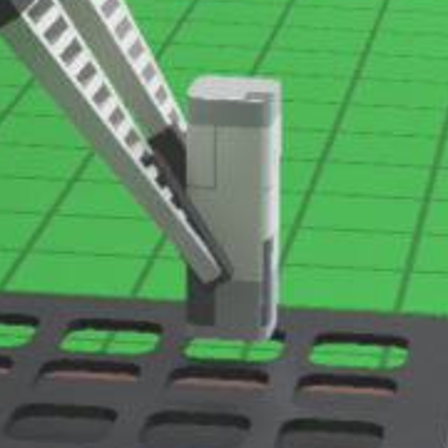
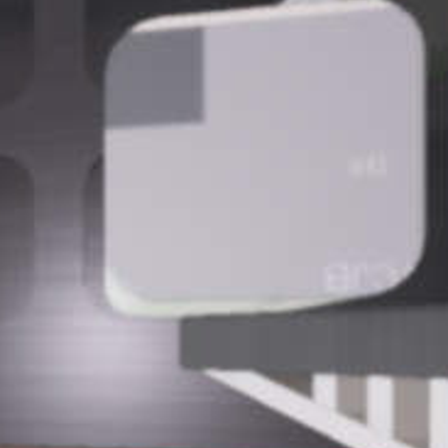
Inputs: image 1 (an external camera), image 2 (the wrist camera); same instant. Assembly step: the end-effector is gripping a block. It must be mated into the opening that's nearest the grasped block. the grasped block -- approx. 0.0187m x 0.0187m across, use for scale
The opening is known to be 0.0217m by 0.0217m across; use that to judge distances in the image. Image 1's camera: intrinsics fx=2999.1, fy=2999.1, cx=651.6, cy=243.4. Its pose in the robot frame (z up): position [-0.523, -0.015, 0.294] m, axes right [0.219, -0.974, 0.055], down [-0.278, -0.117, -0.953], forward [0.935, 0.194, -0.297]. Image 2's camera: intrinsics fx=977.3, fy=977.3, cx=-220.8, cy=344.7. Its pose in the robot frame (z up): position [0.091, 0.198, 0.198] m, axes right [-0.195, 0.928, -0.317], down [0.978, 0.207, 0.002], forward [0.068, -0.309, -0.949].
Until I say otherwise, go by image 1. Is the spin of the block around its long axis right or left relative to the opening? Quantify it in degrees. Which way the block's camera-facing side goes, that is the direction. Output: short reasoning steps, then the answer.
Across its tip, its midline runs from (189, 324) to (273, 329)
Matched to the opening, that would run from (189, 324) to (273, 329)
So it's rolled about 0°
=> 0°

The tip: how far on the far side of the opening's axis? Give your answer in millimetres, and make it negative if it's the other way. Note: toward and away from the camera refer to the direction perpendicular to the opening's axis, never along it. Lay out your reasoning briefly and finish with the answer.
Tip at (231, 326), opening at (234, 342)
Gap along the axis ≈ 3.2 mm
Pushed straight in, it lands at (231, 340)
Its miss has a component of 1.9 px farther from the camera
Scale that way ≈ 1.49 px/mm
Offset = 1.9 / 1.49 = 1.3 mm
=> 1.3
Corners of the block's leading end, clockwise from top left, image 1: (196, 311), (278, 315), (267, 343), (182, 338)
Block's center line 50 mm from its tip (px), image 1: (233, 110)
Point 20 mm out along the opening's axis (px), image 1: (235, 256)
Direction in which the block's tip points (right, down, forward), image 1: [-0.05, 0.95, 0.30]
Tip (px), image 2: (188, 239)
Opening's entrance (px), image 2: (178, 232)
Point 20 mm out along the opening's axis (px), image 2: (191, 211)
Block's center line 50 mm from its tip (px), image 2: (246, 166)
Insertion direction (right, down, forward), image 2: [0.32, 0.00, 0.95]
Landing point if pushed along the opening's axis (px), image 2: (186, 242)
